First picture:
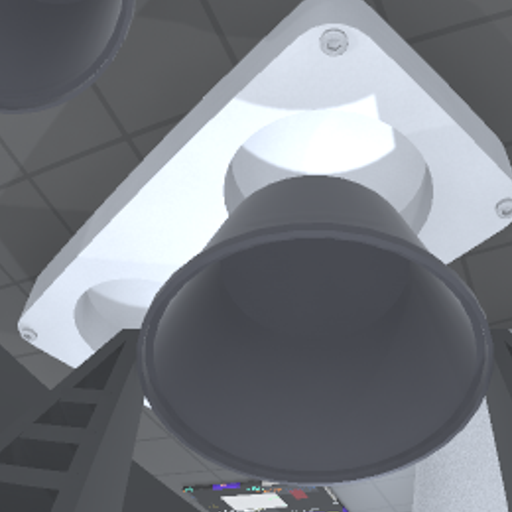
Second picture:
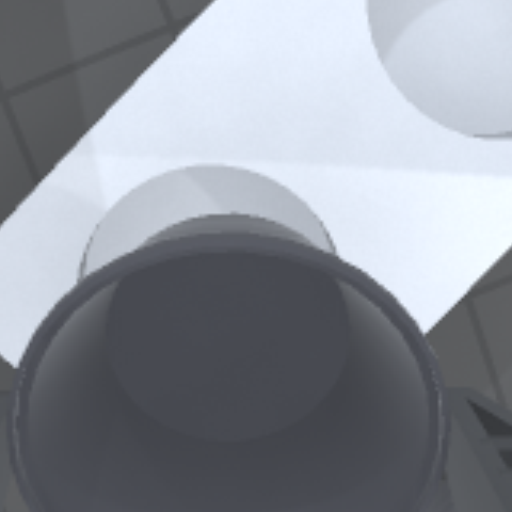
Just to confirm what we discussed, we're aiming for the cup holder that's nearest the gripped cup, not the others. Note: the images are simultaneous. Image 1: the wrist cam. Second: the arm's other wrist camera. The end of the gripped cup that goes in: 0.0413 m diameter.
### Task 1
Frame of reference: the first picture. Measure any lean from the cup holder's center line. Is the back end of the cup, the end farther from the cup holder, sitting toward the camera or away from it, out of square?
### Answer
Toward the camera
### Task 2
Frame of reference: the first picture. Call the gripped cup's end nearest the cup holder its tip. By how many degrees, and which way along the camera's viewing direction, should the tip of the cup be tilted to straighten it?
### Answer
11° toward the camera
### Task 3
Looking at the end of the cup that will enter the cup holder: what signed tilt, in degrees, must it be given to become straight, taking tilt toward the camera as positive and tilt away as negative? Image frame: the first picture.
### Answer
11°
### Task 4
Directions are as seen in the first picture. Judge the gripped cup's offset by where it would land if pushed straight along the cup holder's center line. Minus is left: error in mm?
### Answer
-3 mm
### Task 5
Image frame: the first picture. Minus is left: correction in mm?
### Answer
3 mm
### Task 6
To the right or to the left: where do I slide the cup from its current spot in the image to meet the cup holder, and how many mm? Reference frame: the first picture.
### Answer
To the right, 3 mm
